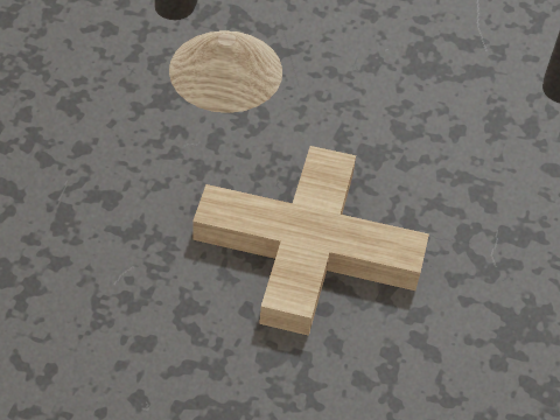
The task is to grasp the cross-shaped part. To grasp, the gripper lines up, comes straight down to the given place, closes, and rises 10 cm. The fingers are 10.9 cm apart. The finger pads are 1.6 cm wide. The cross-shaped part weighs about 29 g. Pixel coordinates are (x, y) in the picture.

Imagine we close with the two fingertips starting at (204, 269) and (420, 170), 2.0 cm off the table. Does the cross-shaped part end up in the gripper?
No.
